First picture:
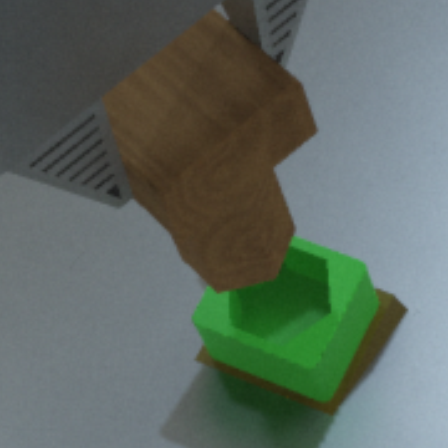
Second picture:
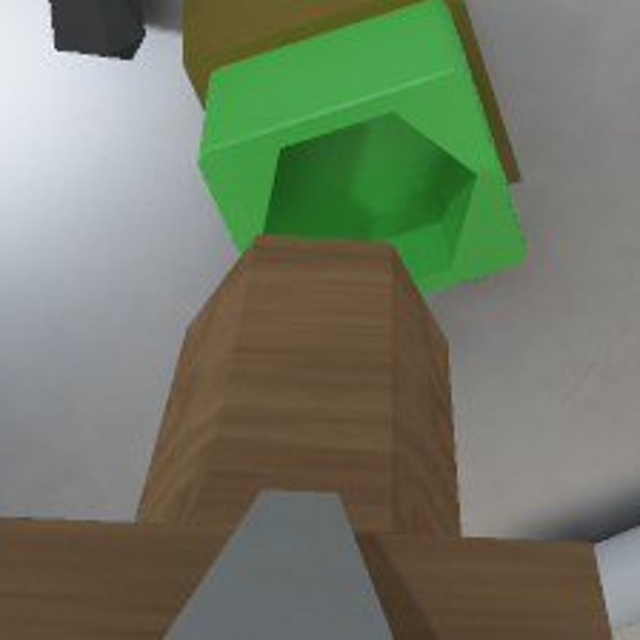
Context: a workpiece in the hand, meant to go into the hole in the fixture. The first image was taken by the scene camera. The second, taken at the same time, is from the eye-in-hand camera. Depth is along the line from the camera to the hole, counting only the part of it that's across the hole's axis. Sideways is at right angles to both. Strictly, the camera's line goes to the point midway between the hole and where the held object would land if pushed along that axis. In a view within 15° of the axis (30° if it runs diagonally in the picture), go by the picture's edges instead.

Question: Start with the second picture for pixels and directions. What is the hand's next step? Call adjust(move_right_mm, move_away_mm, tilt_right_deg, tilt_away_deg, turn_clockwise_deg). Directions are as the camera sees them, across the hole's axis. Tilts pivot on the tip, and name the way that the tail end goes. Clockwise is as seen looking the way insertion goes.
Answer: adjust(7.6, -1.4, 5, 4, -22)
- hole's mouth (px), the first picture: (278, 292)
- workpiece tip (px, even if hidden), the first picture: (239, 246)
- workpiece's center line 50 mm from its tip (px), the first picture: (196, 141)
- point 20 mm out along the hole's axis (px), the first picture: (264, 260)
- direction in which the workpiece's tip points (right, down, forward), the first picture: [0.24, 0.56, 0.79]
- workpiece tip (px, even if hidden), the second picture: (318, 328)
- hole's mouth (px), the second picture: (368, 210)
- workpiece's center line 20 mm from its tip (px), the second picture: (306, 449)
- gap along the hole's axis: 22 mm
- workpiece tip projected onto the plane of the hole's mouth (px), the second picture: (315, 223)
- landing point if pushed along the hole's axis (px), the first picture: (255, 281)
